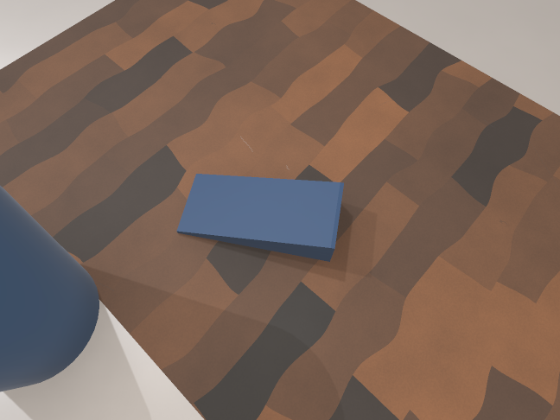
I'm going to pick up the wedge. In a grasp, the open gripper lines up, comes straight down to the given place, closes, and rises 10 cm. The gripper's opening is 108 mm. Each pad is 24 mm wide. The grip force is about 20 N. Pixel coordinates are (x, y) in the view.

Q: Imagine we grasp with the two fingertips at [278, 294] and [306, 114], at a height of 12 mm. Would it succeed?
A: Yes.
